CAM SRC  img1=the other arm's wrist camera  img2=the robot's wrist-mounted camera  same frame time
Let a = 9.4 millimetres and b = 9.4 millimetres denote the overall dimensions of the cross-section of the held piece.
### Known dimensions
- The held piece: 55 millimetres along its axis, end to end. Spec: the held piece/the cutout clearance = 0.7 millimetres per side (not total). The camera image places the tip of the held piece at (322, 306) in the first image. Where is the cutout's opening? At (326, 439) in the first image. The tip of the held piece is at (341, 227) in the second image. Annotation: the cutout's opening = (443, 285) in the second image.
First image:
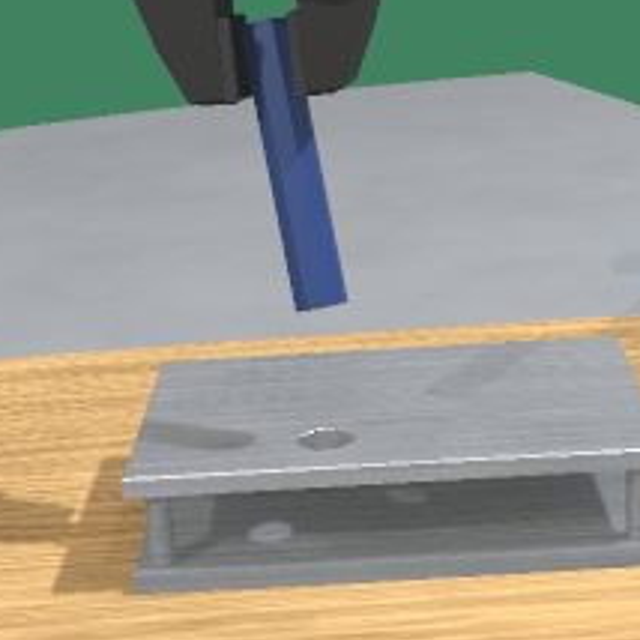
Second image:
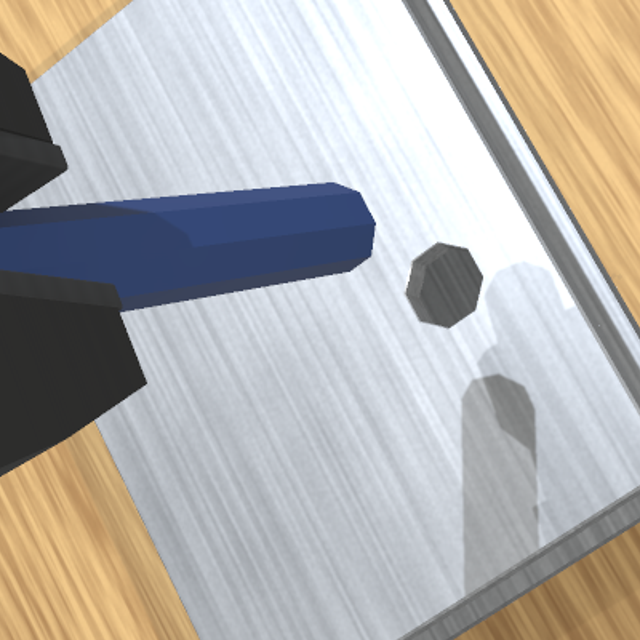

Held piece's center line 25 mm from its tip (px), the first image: (296, 176)
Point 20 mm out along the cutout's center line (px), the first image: (318, 339)
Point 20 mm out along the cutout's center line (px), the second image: (362, 259)
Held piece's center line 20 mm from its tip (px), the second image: (200, 245)
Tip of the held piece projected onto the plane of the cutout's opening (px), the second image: (454, 267)
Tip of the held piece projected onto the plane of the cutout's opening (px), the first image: (331, 443)
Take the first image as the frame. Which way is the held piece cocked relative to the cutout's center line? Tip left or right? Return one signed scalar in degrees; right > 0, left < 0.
7
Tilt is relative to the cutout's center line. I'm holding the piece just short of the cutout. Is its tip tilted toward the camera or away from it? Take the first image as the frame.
Toward the camera.
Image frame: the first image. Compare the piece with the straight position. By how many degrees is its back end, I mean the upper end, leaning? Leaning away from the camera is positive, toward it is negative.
+18°
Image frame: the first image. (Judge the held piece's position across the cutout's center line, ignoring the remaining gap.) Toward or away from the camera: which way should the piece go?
Away from the camera
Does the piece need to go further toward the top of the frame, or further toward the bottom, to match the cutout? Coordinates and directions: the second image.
Further toward the bottom
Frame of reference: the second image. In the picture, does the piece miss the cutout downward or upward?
It misses upward in the picture.
